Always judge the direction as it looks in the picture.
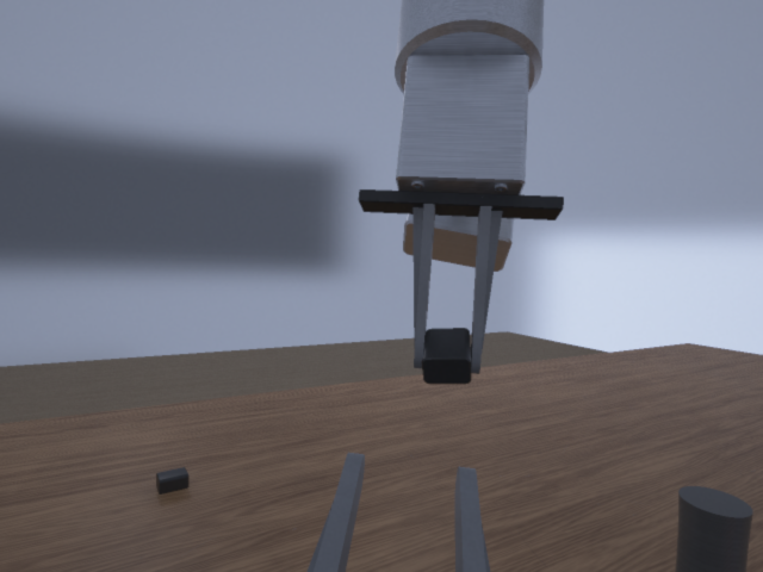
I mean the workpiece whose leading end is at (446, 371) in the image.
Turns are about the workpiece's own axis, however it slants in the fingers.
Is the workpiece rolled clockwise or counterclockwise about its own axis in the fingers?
Counterclockwise
